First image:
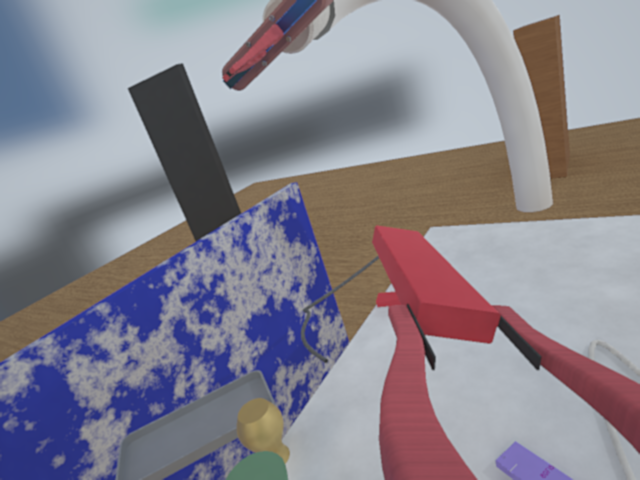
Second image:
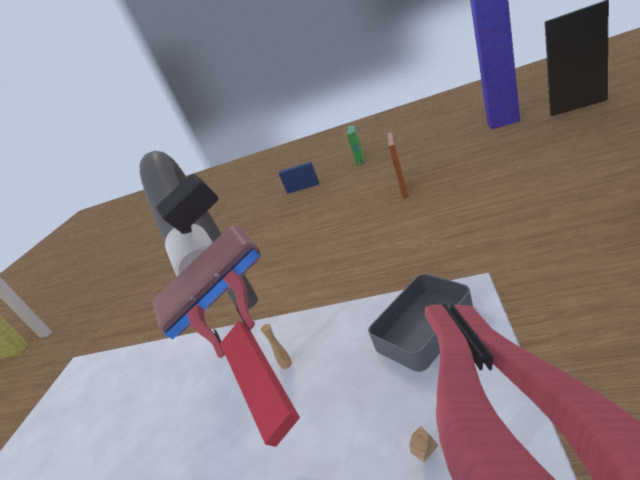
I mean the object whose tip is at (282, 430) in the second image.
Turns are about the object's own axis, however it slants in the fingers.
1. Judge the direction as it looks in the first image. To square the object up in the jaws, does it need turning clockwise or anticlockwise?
Anticlockwise
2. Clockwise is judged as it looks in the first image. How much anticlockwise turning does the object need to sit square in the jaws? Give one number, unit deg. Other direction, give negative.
8.4
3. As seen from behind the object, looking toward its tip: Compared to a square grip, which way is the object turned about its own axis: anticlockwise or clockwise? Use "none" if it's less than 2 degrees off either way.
Clockwise
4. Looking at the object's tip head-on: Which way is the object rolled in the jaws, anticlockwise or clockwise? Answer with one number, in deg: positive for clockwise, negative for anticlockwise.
-8.4
